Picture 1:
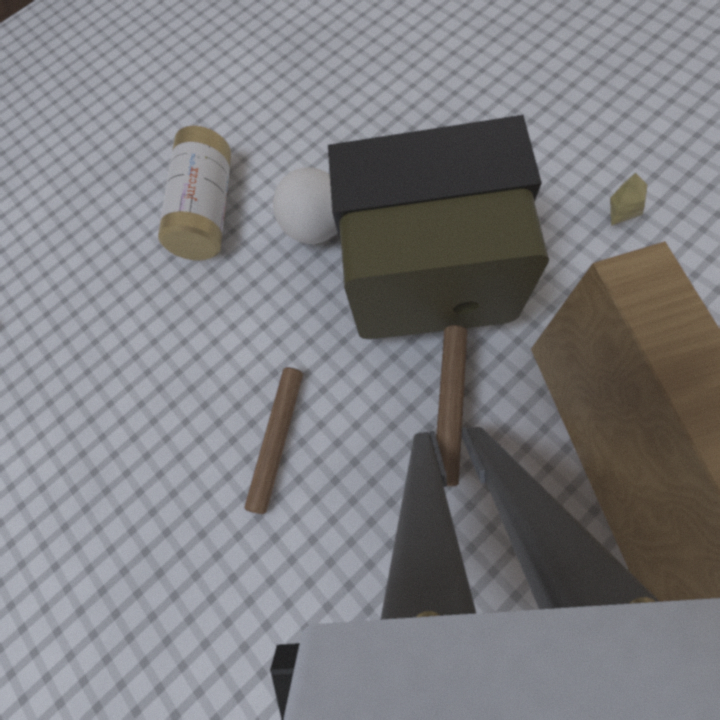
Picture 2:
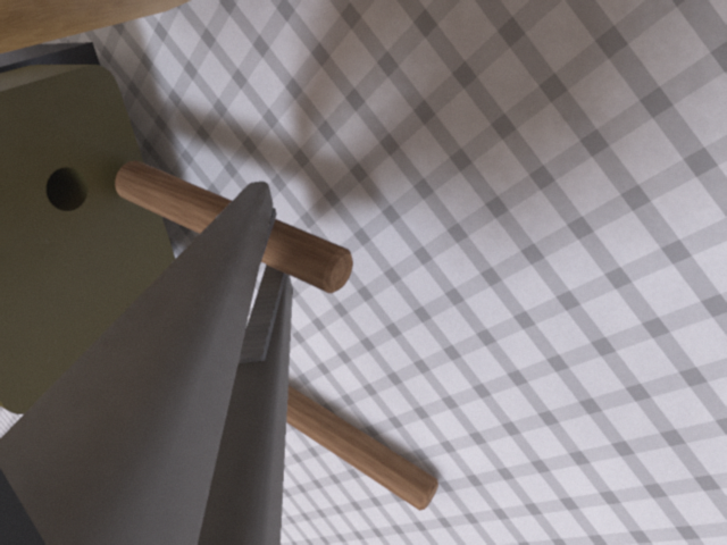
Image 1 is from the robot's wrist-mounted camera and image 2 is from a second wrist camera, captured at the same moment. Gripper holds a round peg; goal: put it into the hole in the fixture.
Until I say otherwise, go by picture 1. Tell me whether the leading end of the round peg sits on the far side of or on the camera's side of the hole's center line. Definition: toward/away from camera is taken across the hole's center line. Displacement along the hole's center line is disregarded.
far side

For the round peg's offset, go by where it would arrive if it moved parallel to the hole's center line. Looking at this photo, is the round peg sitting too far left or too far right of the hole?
It's sitting too far left.

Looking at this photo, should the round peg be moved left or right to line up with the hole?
It should be moved right.

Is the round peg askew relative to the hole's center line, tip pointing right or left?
right
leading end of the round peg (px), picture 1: [455, 328]
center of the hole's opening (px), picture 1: [466, 307]
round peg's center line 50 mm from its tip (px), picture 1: [448, 442]
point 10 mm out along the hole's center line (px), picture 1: [470, 330]
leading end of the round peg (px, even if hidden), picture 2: [129, 179]
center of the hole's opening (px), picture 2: [67, 189]
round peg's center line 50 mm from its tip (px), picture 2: [280, 245]
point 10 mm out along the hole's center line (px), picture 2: [91, 194]
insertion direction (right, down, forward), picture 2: [-0.81, -0.18, 0.55]
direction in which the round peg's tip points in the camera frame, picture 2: [-0.82, -0.36, 0.44]
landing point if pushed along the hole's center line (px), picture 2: [123, 178]
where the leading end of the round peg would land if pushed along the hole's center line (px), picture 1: [454, 323]
